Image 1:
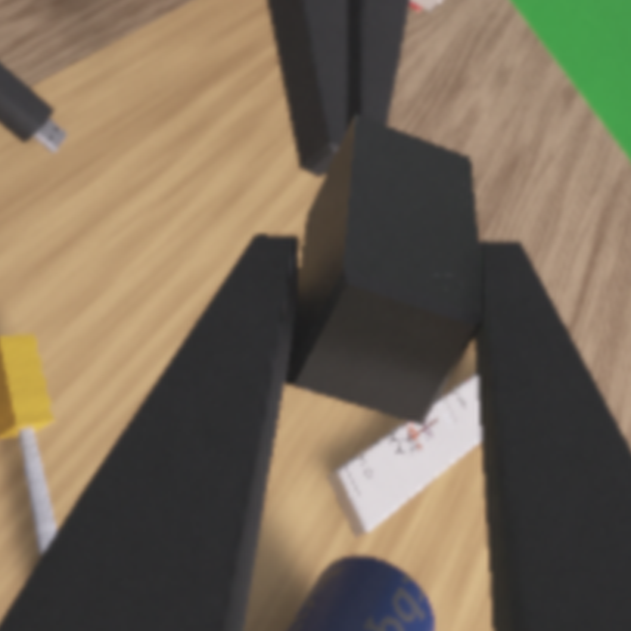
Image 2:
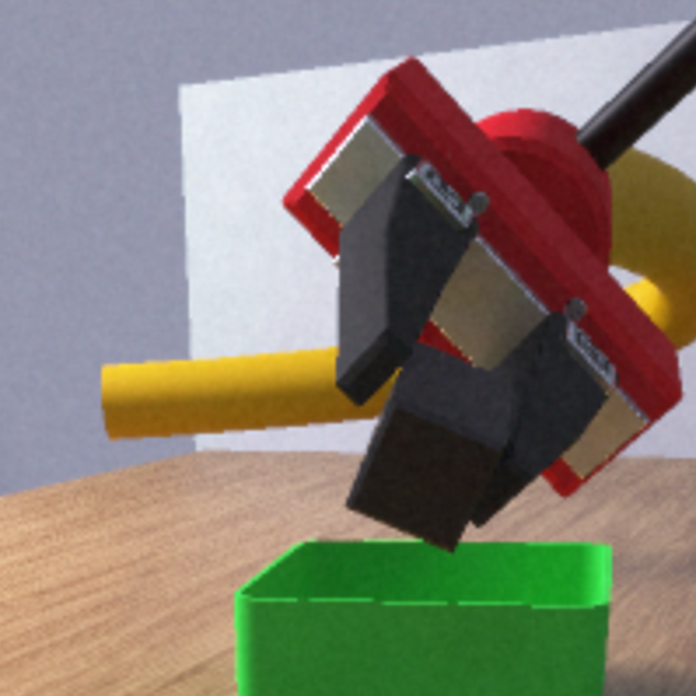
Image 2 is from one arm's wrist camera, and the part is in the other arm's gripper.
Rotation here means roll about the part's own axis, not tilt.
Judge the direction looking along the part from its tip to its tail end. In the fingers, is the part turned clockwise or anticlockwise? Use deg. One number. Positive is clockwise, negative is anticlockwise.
-21

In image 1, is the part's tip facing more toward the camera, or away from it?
Away

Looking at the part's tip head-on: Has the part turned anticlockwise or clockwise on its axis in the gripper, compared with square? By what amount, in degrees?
Anticlockwise, 21°

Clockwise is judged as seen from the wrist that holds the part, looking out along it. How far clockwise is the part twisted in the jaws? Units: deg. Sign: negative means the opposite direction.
21
